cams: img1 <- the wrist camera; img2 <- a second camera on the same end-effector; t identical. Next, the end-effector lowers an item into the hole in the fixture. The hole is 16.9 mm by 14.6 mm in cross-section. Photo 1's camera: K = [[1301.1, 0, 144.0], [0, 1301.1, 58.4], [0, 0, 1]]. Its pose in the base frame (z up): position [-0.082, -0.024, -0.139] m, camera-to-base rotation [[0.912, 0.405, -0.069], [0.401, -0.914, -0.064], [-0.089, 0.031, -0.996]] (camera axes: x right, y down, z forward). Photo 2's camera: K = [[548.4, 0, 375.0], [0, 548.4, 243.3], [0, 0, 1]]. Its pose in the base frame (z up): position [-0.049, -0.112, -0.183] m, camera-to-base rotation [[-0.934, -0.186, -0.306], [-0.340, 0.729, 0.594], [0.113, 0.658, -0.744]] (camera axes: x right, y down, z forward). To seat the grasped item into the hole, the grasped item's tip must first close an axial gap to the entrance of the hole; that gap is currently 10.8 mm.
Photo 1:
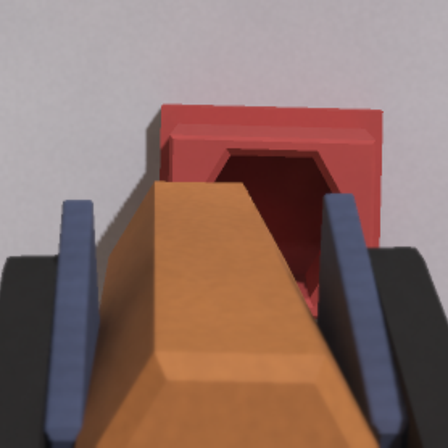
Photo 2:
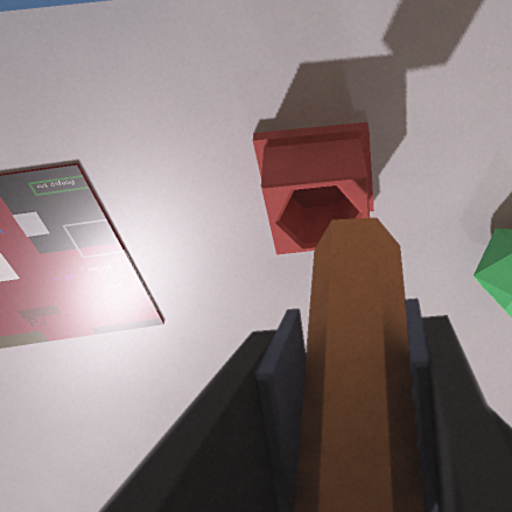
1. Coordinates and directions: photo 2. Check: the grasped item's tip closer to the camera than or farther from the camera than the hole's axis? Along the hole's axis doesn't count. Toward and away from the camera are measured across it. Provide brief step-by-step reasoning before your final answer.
Tip at (357, 244), hole at (319, 218)
Gap along the axis ≈ 10.8 mm
Pushed straight in, it lands at (352, 210)
Its miss has a component of 4.9 px closer to the camera
Scale that way ≈ 3.77 px/mm
Offset = 4.9 / 3.77 = 1.3 mm
=> closer
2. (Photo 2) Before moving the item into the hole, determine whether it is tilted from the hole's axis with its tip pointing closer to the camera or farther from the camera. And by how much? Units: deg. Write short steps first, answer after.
Tip at (357, 244)
30 mm back along its center line: (358, 373)
If it were straight, that would be at (374, 373)
The difference has a component of 1.3 px closer to the camera
At about 3.87 px/mm, that's 1.3 / 3.87 = 0.3 mm
Its rear end leans asin(0.3 / 30) = 1° that way, so its tip points farther from the camera
=> farther, 1°
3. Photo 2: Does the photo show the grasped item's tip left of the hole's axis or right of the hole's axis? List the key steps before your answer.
Tip at (357, 244), hole at (319, 218)
Gap along the axis ≈ 10.8 mm
Pushed straight in, it lands at (352, 210)
Its miss has a component of 33.5 px right
Scale that way ≈ 4.8 px/mm
Offset = 33.5 / 4.8 = 7.0 mm
=> right
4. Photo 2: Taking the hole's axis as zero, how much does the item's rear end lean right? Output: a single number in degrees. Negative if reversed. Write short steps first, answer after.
Tip at (357, 244)
30 mm back along its center line: (358, 373)
If it were straight, that would be at (374, 373)
The difference has a component of 16.1 px left
At about 6.55 px/mm, that's 16.1 / 6.55 = 2.5 mm
Its rear end leans asin(2.5 / 30) = 5° that way, so its tip points right
=> -5
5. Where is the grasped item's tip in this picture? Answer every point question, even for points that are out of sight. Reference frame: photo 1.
(196, 256)
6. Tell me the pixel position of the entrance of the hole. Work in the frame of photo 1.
(270, 228)
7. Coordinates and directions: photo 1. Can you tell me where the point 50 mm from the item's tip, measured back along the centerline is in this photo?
(225, 429)
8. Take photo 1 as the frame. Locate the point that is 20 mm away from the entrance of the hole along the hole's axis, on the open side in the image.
(271, 264)
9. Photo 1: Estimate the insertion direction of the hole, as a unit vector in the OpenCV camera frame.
[0.09, -0.03, 1.00]
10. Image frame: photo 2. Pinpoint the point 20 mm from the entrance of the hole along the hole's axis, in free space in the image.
(323, 286)
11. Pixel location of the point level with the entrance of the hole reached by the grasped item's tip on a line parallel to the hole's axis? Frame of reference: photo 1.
(201, 237)
